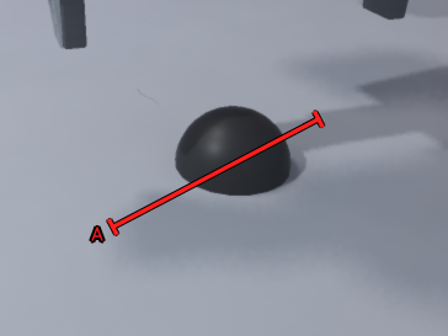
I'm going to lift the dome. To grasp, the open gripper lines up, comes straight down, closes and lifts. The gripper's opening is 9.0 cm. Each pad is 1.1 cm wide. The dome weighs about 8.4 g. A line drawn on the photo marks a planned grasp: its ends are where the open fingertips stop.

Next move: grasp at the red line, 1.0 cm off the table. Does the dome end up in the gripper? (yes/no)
no
